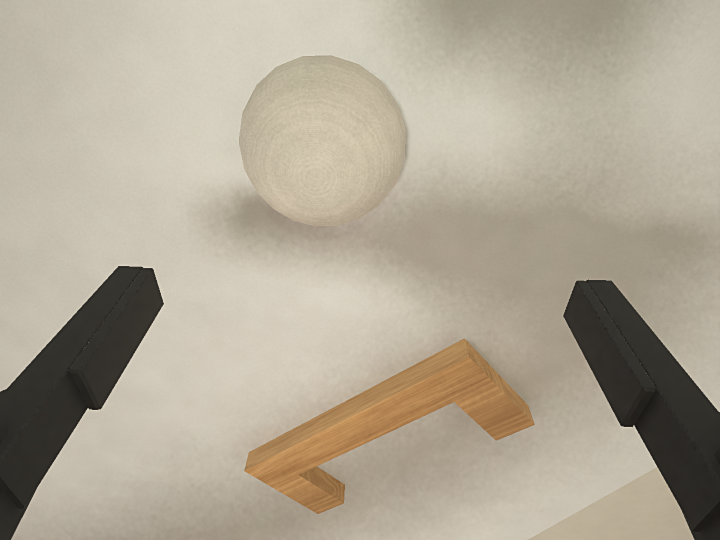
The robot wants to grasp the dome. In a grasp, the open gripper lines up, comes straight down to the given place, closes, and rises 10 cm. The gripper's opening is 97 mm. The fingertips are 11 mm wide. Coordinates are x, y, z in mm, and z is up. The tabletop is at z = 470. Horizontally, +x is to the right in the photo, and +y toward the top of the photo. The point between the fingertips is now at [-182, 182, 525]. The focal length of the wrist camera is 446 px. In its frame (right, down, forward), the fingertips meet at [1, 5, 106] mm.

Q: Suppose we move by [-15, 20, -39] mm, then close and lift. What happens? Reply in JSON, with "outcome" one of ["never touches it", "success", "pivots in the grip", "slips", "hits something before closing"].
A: {"outcome": "slips"}

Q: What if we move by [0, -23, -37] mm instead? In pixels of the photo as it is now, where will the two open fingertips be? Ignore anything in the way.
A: [220, 272] and [510, 280]

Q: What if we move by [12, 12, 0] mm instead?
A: [199, 243] and [638, 256]

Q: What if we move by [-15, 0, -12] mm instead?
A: [121, 257] and [494, 268]

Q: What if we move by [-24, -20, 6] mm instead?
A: [78, 361] and [460, 373]
